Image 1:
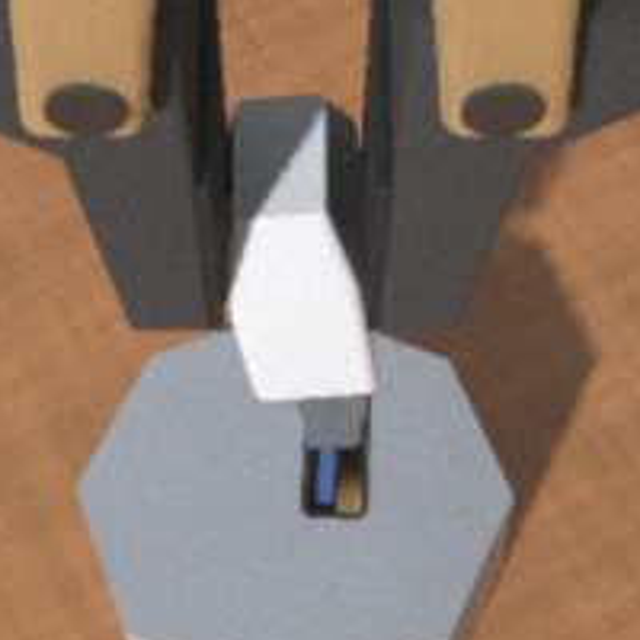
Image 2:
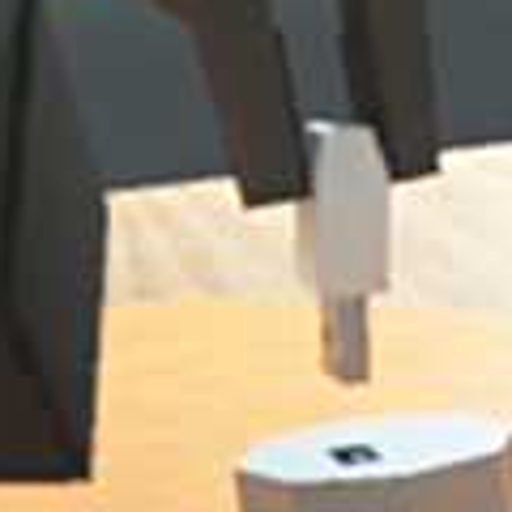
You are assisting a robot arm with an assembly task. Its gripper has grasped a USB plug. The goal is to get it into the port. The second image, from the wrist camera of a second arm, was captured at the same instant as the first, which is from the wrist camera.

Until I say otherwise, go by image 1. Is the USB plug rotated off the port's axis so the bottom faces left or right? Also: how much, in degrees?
6 degrees right
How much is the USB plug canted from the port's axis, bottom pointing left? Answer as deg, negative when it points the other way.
-6
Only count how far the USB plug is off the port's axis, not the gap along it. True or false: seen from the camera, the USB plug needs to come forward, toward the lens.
True
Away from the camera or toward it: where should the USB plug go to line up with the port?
Toward it
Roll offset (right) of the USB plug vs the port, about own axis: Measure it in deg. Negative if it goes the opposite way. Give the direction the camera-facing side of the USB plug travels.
2
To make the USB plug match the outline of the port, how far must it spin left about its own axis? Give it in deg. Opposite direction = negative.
2
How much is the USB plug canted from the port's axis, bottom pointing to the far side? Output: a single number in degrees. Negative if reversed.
0
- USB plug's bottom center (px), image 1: (333, 387)
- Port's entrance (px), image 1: (336, 452)
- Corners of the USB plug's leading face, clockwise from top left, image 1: (308, 331), (358, 327), (360, 446), (308, 449)
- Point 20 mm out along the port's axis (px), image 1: (331, 339)
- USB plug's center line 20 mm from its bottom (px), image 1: (303, 258)
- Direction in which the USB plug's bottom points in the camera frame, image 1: [0.14, 0.44, 0.89]
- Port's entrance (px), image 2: (354, 454)
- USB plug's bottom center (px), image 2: (345, 378)
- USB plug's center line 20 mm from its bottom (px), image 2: (341, 227)
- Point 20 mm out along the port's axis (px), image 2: (336, 309)
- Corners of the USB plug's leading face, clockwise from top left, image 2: (320, 372), (352, 370), (372, 384), (338, 386)
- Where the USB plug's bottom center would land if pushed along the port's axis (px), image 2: (355, 455)
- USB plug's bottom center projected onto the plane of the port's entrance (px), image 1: (336, 445)
